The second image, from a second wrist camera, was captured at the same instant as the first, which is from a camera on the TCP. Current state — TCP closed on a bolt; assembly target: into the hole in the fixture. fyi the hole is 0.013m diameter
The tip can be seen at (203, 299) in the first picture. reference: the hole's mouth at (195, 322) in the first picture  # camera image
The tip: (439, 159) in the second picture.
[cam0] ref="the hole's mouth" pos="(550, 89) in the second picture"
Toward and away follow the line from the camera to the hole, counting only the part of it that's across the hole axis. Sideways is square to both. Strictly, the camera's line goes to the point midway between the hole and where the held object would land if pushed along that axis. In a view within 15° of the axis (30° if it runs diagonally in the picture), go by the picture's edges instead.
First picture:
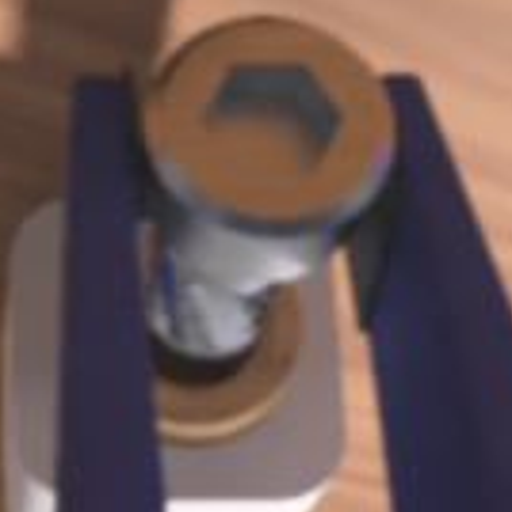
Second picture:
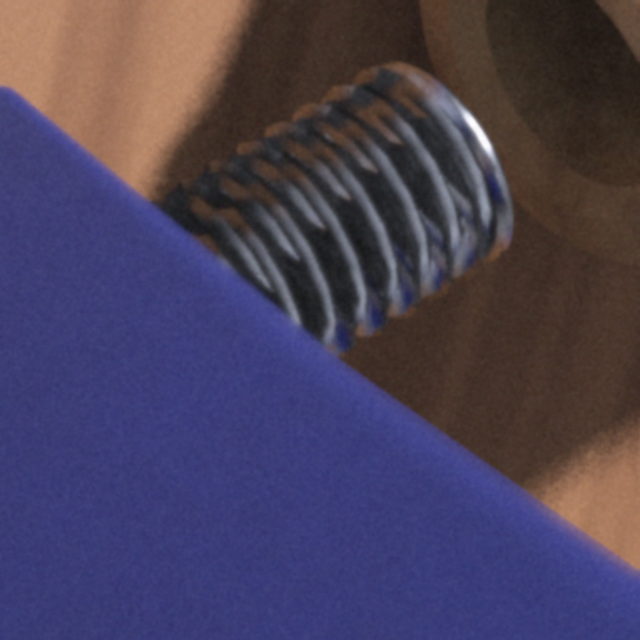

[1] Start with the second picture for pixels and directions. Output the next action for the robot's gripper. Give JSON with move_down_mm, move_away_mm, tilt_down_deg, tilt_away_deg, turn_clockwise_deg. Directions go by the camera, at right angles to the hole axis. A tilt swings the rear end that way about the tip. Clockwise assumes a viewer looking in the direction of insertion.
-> {"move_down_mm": -0.1, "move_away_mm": 0.0, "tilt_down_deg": 0, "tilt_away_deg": 0, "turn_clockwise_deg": 0}
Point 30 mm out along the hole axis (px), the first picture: (239, 208)
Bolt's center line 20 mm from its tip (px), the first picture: (232, 221)
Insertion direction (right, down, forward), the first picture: [0.01, 0.35, 0.94]
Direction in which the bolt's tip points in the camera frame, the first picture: [0.01, 0.35, 0.94]
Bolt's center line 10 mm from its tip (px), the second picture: (277, 259)
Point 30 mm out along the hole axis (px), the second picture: (61, 388)
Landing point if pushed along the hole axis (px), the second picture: (551, 91)
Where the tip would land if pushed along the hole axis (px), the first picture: (194, 322)
